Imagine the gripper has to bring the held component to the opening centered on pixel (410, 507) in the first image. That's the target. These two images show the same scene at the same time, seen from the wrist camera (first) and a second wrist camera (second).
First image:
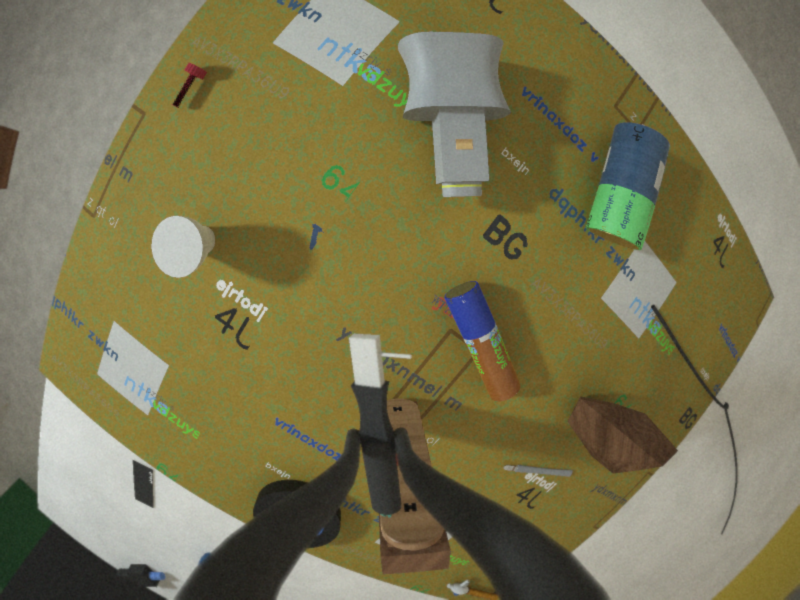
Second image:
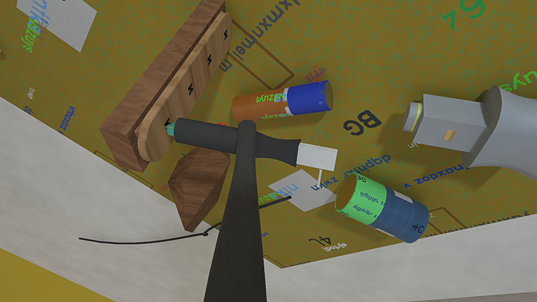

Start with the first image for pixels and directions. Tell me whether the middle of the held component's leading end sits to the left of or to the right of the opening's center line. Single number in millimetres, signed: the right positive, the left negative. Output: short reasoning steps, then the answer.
Leading end at (388, 515), opening at (410, 507)
Gap along the axis ≈ 5.8 mm
Pushed straight in, it lands at (388, 525)
Its miss has a component of 22.3 px to the left
Scale that way ≈ 2.84 px/mm
Offset = 22.3 / 2.84 = 7.9 mm
Answer: -7.9
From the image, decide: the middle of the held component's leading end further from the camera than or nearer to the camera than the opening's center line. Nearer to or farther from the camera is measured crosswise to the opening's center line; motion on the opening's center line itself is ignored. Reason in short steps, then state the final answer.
The first image: leading end at (388, 515), opening at (410, 507)
The second image: leading end at (167, 127), opening at (167, 124)
Let g be the gap along the axis, d the offset away from the first image's camera, and s the offset to the right in the first image
s ≈ -7.9 mm
In the first image it looks -2.6 mm out along the axis: 0.69 g + 0.73 d + 0.03 s = -2.6
In the second image it looks 1.3 mm across the axis (down is positive): -0.74 d + 0.67 s = 1.3
Solving: g = 6.0 mm, d = -8.9 mm
Answer: Nearer
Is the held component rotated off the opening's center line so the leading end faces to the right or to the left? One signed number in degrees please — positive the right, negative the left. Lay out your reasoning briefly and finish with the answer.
Leading end at (388, 515)
50 mm back along its center line: (370, 389)
If it were straight, that would be at (379, 387)
The difference has a component of 8.9 px to the left
At about 3.75 px/mm, that's 8.9 / 3.75 = 2.4 mm
Its back end leans asin(2.4 / 50) = 3° that way, so its leading end points to the right
Answer: 3
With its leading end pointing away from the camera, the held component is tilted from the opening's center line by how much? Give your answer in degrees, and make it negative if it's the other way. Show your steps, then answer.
If it were straight, the held component would be seen about 42° from end-on
It's seen about 42° from end-on
Its back end leans 42 - 42 = 0°
Answer: 0
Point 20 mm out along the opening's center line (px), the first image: (409, 467)
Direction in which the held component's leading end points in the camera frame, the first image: [0.08, 0.96, 0.27]
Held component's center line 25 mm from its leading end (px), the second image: (228, 139)
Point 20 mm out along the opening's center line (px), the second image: (212, 134)
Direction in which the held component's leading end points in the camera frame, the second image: [-0.96, -0.19, 0.21]
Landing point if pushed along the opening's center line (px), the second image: (153, 124)
